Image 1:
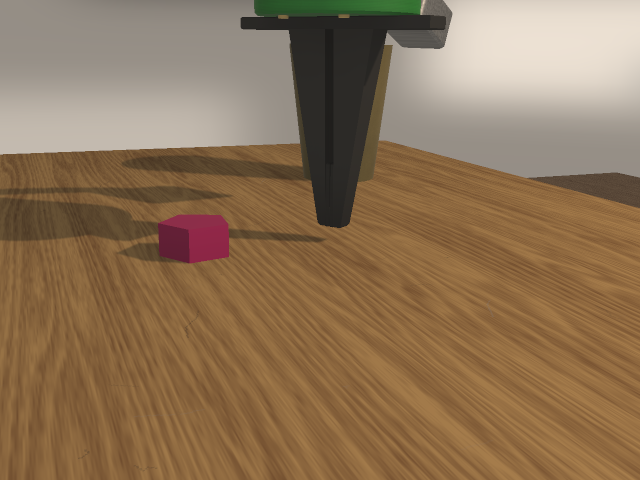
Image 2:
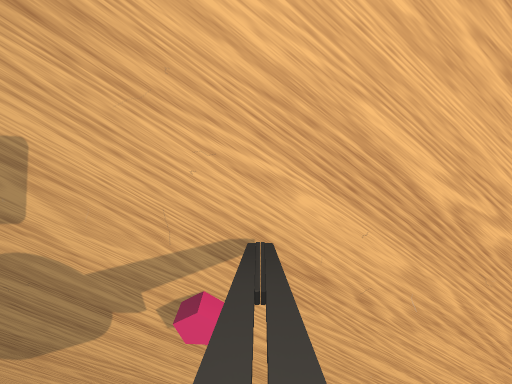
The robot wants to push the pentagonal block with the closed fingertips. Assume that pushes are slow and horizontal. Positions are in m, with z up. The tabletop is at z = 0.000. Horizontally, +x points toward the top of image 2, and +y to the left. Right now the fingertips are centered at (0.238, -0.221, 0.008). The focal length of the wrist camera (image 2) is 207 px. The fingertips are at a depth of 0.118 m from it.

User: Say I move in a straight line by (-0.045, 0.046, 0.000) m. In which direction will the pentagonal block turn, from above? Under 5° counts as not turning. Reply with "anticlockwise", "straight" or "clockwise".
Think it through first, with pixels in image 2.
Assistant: The push goes from (260, 247) to (190, 302).
In image 2, it goes mostly left.
The center of mass is at (202, 319).
The push's line passes above the center of mass.
Pushing left, above the center of mass, turns it counterclockwise.
Answer: anticlockwise
